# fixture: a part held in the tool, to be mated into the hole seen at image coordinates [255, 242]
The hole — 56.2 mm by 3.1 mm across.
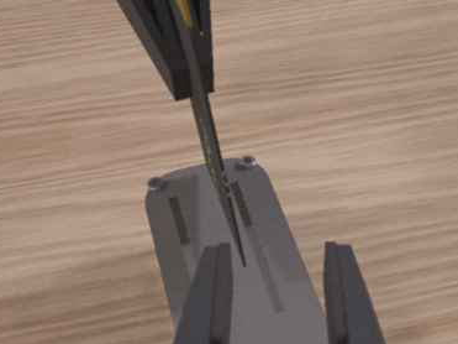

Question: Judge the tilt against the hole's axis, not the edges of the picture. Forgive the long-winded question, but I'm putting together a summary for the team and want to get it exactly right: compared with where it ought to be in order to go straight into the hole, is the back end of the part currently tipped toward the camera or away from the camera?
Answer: Away

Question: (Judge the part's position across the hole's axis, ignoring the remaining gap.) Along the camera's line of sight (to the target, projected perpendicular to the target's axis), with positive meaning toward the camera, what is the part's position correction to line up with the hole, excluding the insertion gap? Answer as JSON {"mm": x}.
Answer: {"mm": 8.5}

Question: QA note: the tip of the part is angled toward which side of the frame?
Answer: Right

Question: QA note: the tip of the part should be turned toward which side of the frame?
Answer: Left

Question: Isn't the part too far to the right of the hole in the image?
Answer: No

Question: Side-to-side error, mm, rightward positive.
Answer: -8.3 mm

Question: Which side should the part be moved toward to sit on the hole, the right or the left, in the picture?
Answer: right
